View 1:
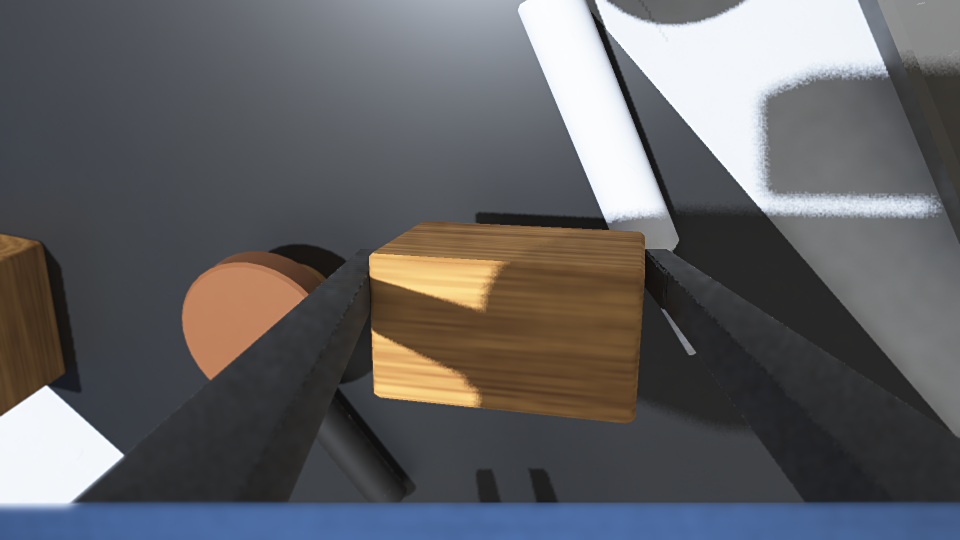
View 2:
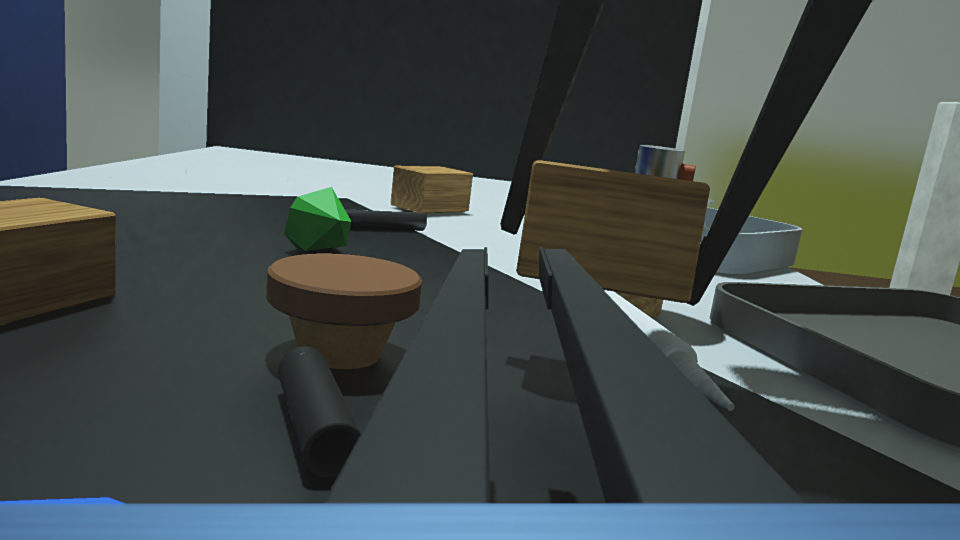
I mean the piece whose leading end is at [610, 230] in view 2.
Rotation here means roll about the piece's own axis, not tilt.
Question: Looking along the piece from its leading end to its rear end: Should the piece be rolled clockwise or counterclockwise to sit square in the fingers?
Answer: Clockwise

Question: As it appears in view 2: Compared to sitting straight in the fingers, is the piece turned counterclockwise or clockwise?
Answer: Counterclockwise

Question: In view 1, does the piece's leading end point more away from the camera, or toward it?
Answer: Away
